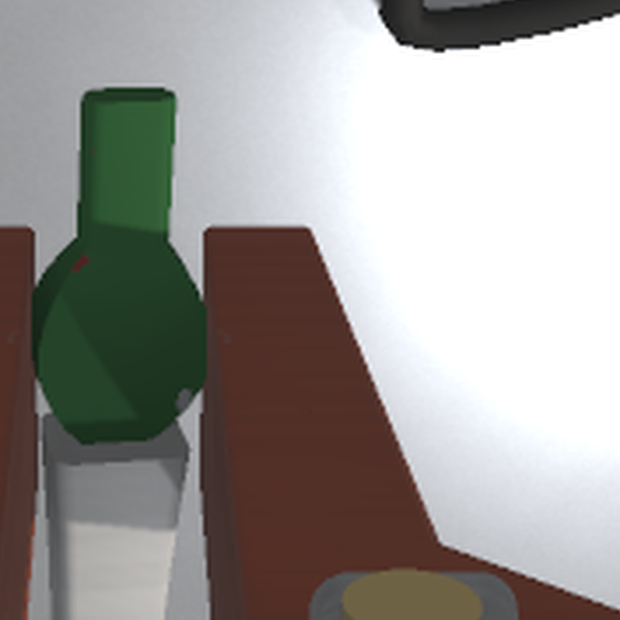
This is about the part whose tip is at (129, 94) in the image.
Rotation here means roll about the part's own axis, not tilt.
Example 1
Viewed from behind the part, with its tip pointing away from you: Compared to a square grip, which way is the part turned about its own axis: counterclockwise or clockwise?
Clockwise
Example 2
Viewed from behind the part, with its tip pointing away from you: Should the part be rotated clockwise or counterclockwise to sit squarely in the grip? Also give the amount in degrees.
Counterclockwise, 12°
